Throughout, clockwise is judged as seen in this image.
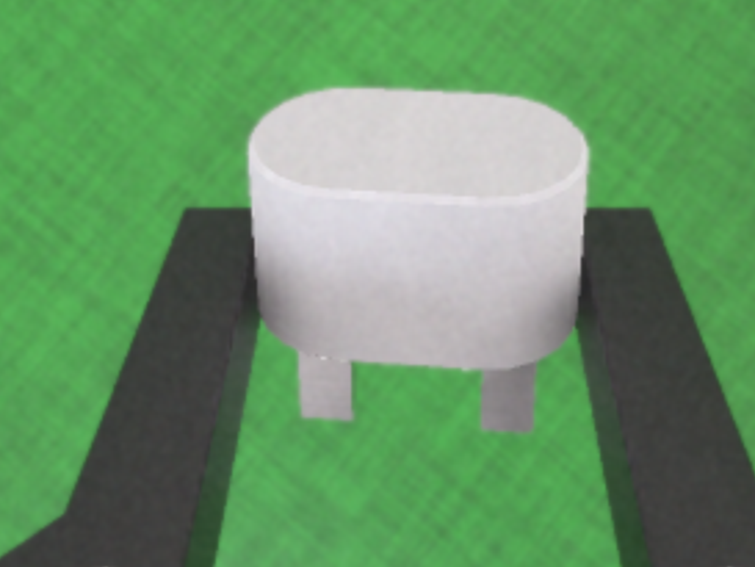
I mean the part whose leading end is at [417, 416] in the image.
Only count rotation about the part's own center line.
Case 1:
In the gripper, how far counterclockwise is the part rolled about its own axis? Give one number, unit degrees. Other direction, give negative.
-5.5

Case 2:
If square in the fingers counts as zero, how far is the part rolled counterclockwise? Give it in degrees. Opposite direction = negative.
-5.5
